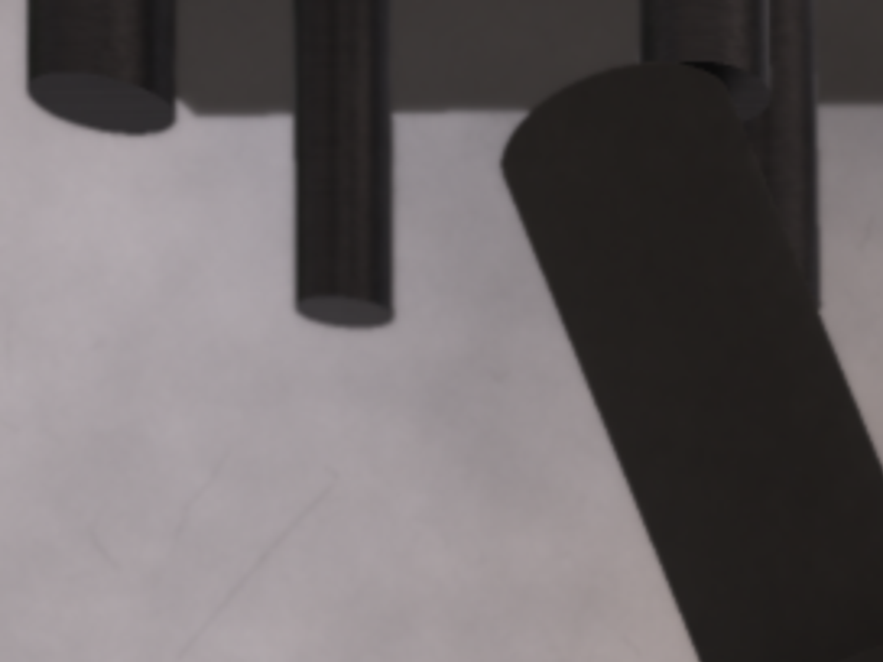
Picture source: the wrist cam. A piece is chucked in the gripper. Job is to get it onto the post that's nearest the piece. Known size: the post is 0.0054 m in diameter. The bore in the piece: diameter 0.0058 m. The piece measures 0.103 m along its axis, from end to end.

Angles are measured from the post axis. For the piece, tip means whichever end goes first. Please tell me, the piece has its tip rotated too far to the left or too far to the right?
Too far to the left.
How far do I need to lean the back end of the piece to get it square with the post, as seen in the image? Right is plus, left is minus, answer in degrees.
-21°
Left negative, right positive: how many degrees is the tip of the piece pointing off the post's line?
-21°
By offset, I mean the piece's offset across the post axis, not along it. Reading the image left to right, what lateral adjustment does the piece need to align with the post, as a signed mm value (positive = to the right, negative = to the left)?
+3.7 mm
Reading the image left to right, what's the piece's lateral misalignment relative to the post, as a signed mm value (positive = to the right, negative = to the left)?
-3.7 mm
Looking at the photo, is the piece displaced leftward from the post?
Yes
